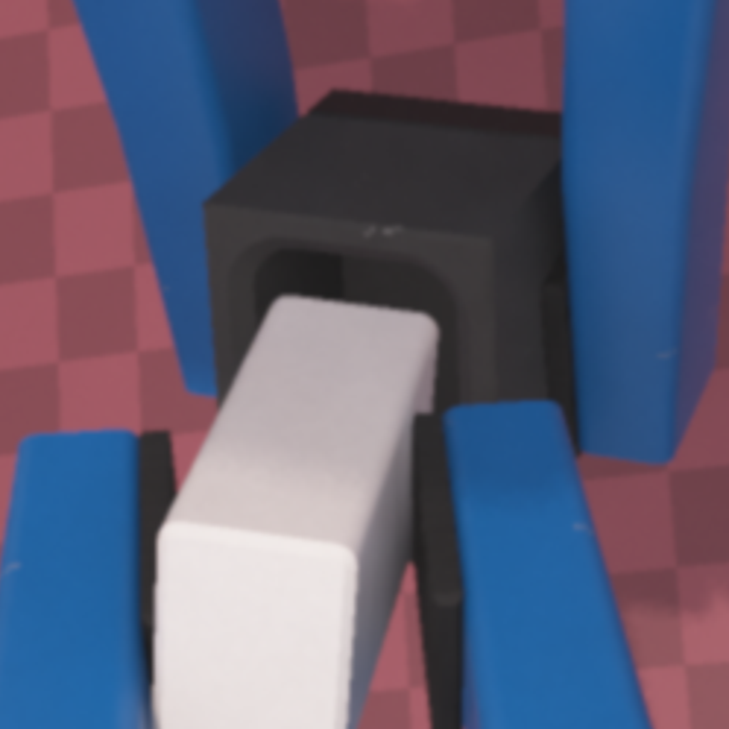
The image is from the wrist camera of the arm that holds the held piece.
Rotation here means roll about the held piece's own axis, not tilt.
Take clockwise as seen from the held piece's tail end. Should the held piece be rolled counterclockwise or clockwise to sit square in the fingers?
Counterclockwise
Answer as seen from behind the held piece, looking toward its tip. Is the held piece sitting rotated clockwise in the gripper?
Yes
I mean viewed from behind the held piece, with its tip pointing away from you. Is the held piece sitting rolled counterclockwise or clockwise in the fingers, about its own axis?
Clockwise
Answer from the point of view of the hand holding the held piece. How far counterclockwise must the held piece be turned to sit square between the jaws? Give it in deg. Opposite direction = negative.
+6
